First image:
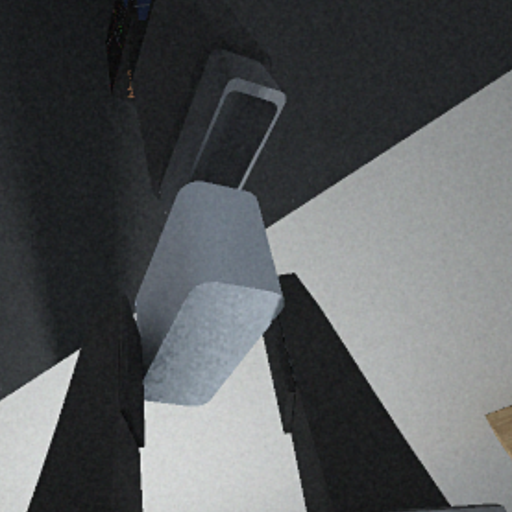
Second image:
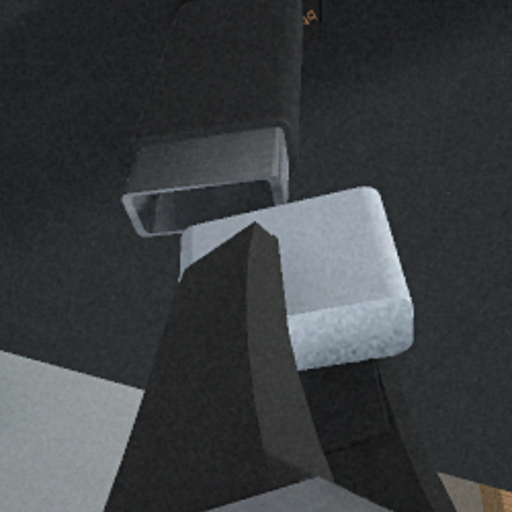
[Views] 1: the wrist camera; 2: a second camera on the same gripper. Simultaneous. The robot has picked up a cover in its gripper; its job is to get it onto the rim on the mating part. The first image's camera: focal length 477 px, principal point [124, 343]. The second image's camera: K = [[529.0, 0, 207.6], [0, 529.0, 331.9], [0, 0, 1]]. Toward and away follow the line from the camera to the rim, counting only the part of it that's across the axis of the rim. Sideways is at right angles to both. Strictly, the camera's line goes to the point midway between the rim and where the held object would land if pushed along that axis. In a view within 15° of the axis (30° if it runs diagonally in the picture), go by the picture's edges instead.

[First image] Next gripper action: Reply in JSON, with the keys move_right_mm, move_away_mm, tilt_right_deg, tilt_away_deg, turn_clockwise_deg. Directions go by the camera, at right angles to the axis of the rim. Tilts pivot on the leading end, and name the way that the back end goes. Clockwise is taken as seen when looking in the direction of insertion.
{"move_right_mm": 13.5, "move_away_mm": -13.8, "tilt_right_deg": 6, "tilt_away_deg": -4, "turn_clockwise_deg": 3}

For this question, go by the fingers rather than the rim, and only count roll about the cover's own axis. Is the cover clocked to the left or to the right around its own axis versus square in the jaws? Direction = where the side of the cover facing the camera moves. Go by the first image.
right
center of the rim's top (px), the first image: [221, 170]
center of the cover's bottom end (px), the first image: [189, 258]
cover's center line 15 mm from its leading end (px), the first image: [195, 303]
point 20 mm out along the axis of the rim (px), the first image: [240, 216]
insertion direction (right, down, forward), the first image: [-0.06, -0.74, 0.68]
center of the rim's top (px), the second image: [203, 208]
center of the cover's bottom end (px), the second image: [281, 237]
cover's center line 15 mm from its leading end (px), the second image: [287, 287]
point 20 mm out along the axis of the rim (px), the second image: [191, 268]
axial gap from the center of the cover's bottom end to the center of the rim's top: 10.5 mm
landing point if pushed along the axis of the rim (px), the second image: [283, 206]
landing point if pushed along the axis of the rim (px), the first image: [183, 233]

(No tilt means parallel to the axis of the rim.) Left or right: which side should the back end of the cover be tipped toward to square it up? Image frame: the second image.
Left
